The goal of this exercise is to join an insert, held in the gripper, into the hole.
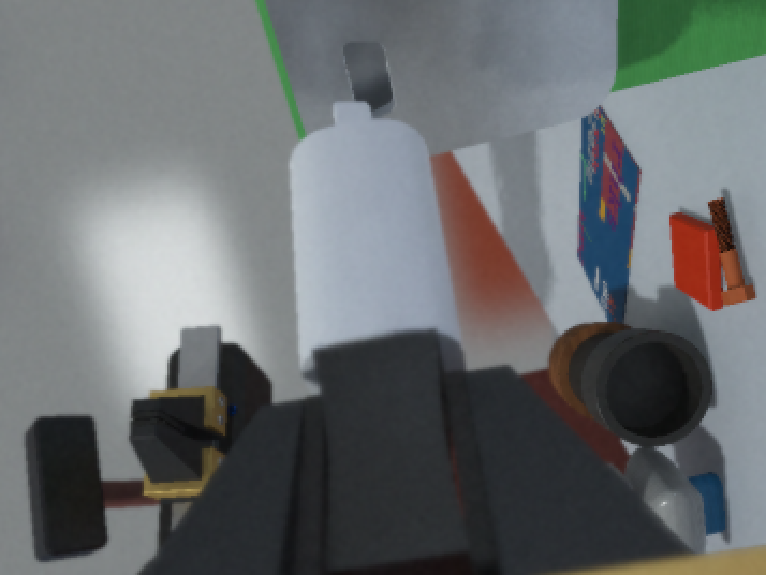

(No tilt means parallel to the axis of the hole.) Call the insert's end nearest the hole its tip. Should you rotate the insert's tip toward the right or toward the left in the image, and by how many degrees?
Toward the left, 4.5°
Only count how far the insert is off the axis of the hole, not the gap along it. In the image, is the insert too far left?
Yes
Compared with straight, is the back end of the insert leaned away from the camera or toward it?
Away from the camera
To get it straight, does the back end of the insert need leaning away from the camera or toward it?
Toward the camera
